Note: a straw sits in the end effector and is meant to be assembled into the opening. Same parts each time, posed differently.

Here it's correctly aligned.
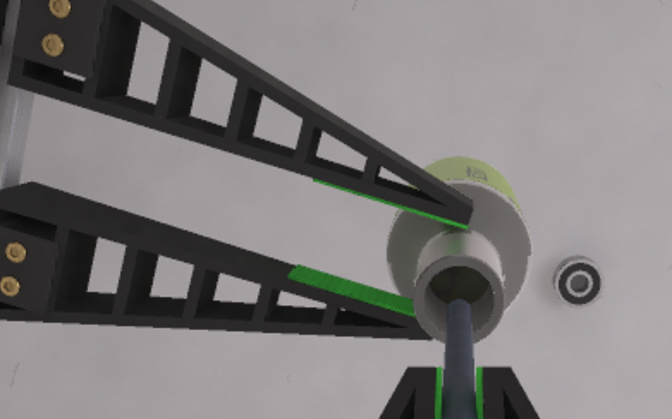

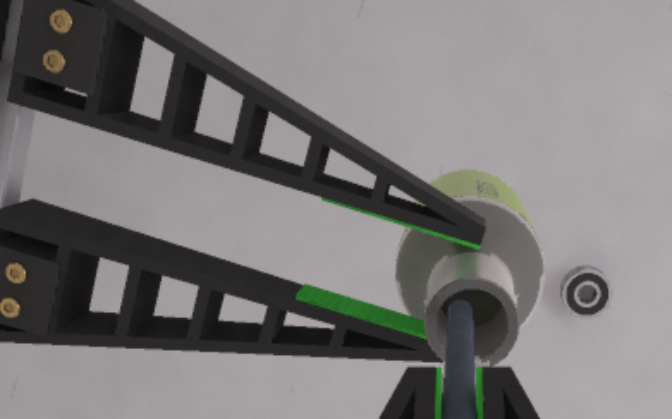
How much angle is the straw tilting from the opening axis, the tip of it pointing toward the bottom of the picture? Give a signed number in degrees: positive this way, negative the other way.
0

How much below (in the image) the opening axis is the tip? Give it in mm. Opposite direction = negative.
-3.1
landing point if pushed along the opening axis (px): [460, 309]
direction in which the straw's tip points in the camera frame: [0.02, -0.33, 0.94]

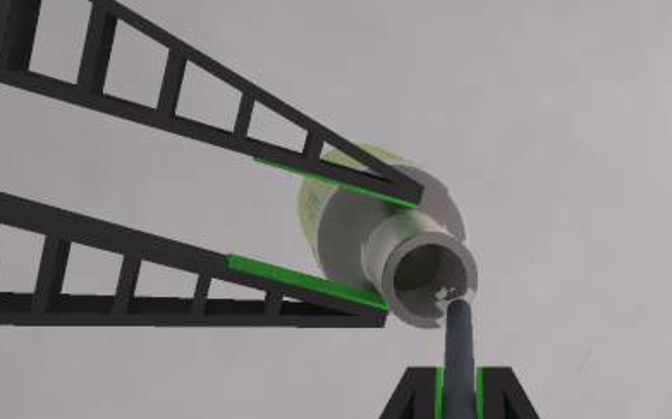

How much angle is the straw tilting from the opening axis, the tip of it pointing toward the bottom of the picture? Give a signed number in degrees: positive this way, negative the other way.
-1

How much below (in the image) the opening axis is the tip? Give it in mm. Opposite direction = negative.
6.1
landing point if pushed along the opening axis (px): [458, 310]
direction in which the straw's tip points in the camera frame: [0.01, -0.33, 0.94]

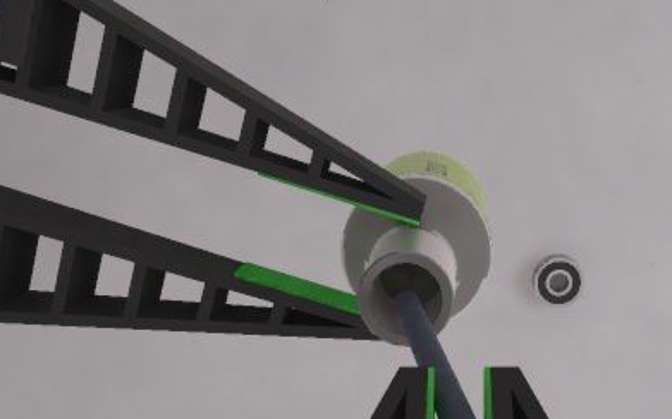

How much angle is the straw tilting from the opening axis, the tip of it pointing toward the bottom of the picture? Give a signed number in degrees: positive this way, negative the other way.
-2

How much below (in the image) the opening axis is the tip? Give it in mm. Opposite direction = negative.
0.3
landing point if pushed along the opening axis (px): [406, 301]
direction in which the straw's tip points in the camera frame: [-0.13, -0.36, 0.92]

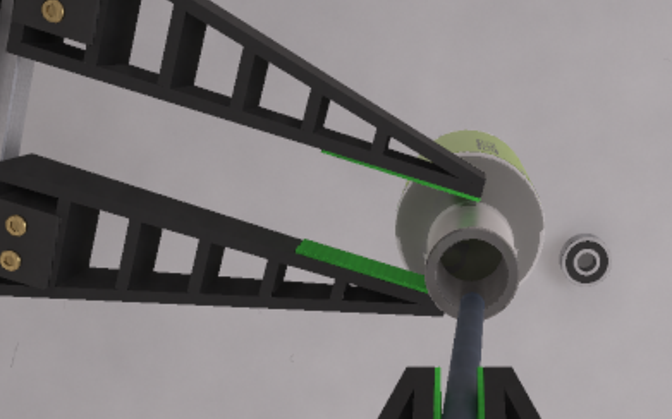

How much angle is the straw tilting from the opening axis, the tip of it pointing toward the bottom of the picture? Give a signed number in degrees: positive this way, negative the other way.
0

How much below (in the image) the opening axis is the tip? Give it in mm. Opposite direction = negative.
4.7
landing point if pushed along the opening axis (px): [471, 298]
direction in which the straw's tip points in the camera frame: [0.05, -0.35, 0.93]

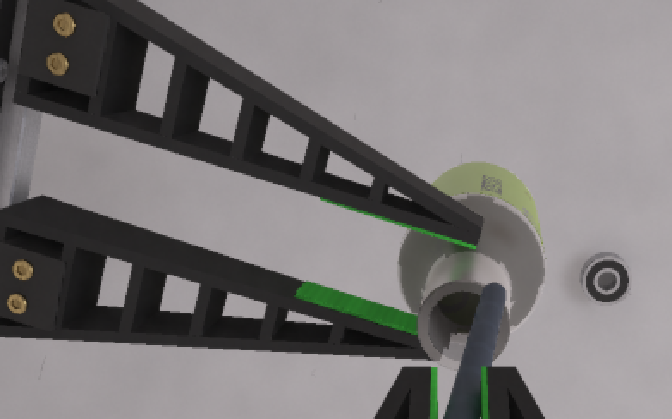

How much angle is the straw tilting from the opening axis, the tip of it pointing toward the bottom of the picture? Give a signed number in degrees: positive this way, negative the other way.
-2

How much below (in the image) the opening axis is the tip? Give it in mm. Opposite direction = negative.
-7.8
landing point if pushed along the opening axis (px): [494, 289]
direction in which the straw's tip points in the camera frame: [0.11, -0.38, 0.92]
